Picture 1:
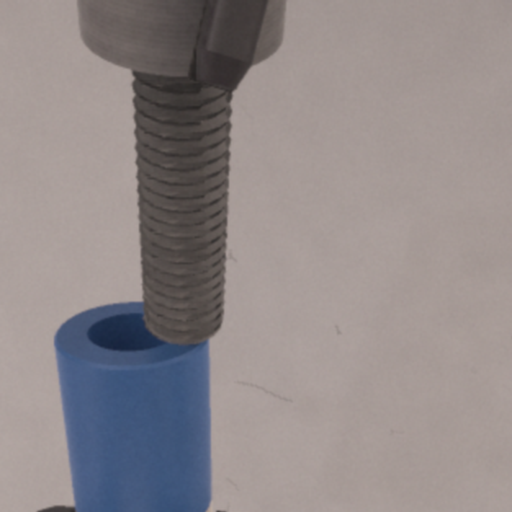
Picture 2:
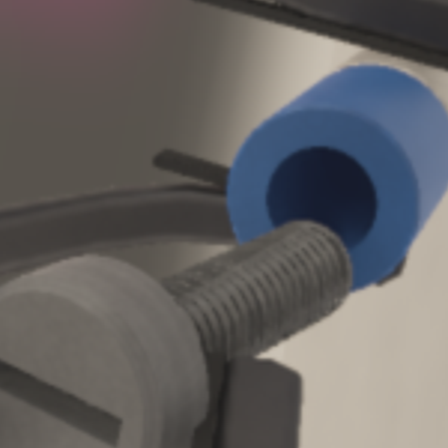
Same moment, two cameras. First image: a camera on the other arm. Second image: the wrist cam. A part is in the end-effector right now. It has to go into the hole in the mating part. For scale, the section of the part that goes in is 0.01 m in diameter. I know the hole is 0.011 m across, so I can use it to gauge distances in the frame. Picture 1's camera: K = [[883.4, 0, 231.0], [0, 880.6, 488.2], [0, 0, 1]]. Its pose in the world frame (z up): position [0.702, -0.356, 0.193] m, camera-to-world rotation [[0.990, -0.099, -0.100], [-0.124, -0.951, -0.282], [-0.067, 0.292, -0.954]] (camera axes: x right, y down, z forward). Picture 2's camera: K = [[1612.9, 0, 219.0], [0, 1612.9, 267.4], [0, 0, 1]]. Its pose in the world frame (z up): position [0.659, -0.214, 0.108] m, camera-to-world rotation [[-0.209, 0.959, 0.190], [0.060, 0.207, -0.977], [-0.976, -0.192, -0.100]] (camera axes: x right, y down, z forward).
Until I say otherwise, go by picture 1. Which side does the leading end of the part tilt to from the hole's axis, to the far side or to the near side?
far side
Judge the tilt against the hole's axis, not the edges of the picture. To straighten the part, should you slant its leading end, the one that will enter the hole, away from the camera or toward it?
toward
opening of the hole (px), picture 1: (131, 331)
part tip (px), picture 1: (183, 320)
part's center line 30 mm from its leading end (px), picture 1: (182, 77)
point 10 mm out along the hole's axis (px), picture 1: (126, 253)
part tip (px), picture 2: (309, 269)
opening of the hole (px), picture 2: (321, 202)
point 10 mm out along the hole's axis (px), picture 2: (297, 227)
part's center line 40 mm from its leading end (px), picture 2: (66, 391)
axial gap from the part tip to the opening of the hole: 1.3 mm
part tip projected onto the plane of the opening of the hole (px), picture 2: (312, 265)
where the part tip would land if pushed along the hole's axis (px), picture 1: (184, 330)
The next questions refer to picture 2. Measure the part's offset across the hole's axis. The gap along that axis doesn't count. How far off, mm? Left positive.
0.7 mm
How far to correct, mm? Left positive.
-0.7 mm
